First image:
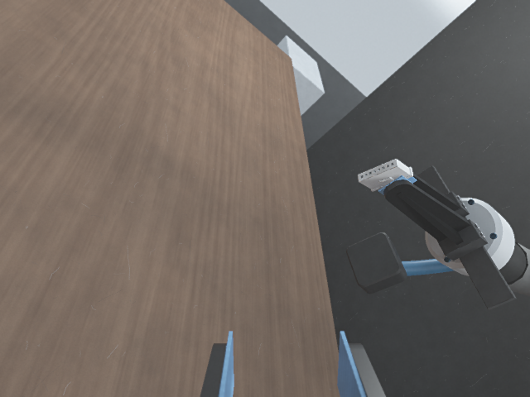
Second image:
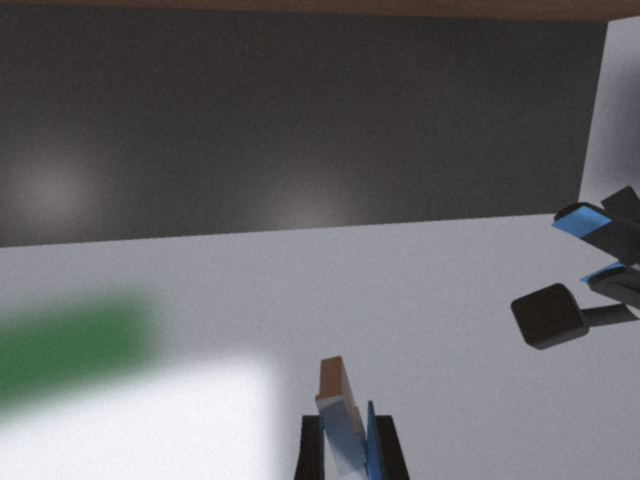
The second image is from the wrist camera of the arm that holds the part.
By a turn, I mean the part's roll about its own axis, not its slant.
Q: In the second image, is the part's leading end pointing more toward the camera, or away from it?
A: away
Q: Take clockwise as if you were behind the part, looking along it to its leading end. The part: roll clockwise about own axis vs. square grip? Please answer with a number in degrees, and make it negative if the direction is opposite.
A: -15.7
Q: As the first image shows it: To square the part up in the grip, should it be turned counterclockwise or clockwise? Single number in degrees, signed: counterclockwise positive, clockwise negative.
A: 15.7
